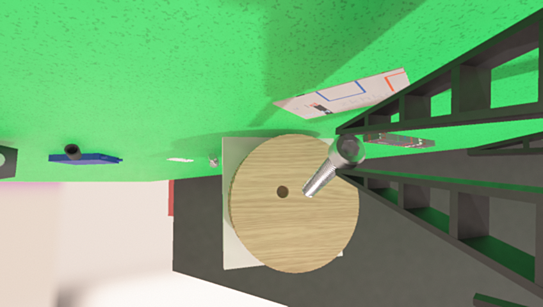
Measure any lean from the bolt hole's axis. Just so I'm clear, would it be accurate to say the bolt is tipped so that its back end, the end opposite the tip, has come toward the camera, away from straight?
Yes
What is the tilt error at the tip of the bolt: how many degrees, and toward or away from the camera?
5.2° away from the camera
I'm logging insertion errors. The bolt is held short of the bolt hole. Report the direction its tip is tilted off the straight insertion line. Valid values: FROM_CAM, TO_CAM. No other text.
FROM_CAM
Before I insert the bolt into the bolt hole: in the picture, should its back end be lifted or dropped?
Dropped
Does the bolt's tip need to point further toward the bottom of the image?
No
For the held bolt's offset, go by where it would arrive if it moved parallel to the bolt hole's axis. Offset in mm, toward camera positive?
-7 mm
